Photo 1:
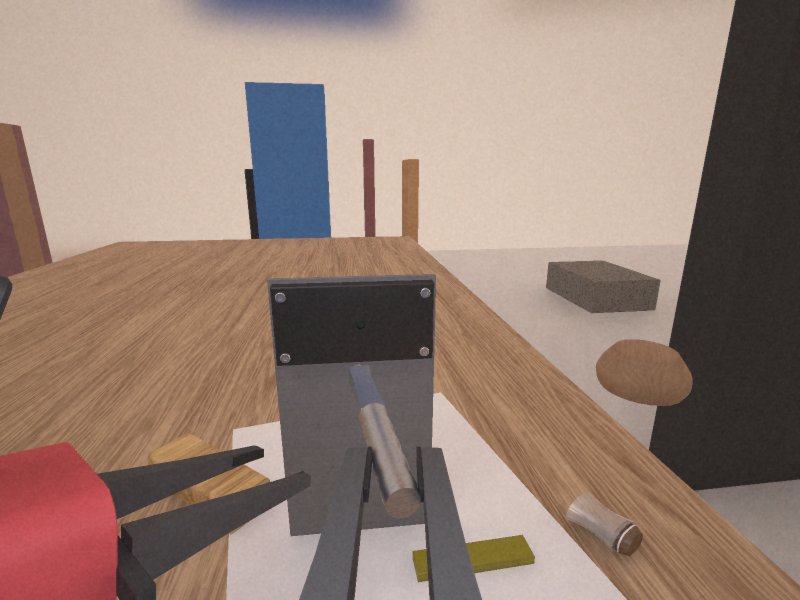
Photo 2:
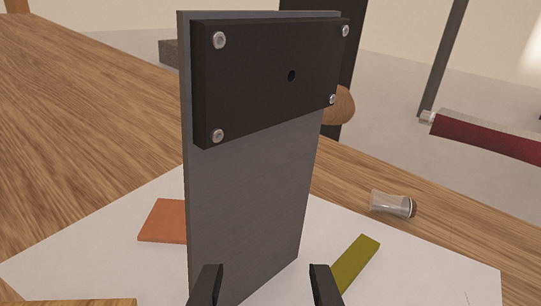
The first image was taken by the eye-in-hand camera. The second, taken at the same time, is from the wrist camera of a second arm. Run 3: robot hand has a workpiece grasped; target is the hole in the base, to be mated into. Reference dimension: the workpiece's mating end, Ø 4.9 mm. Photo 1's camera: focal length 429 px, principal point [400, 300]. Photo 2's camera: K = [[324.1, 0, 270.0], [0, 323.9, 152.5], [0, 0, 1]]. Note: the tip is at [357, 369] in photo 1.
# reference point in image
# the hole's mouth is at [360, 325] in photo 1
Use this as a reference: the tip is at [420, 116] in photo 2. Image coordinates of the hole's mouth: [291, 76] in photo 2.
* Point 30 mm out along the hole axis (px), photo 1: [362, 345]
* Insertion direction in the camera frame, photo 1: [-0.12, -0.28, 0.95]
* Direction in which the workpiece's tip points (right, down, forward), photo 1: [-0.24, -0.28, 0.93]
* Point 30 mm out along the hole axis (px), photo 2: [347, 94]
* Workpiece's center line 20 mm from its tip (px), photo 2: [485, 134]
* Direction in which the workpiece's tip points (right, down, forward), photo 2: [-0.80, -0.35, 0.49]
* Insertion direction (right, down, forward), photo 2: [-0.72, -0.38, 0.57]
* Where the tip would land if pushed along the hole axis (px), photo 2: [287, 73]
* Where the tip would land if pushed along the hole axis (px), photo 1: [354, 322]
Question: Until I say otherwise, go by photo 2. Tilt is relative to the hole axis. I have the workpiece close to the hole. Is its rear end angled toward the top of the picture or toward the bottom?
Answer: Top
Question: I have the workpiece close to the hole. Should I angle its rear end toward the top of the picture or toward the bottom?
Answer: Bottom
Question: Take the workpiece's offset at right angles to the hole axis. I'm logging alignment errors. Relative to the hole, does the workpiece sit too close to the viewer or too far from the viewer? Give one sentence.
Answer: It sits too close to the viewer.
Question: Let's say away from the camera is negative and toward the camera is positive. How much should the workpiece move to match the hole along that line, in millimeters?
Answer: -4 mm
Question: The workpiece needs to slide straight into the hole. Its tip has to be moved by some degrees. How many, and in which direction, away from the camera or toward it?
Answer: 7 degrees, away from the camera.
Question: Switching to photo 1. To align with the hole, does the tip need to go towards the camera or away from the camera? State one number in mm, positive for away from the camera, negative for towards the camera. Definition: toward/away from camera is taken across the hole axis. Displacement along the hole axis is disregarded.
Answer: 2
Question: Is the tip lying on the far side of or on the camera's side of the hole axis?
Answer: Camera's side
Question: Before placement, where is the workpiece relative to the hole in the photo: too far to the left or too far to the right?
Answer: It's too far to the left.
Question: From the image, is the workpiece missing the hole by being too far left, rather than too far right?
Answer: Yes
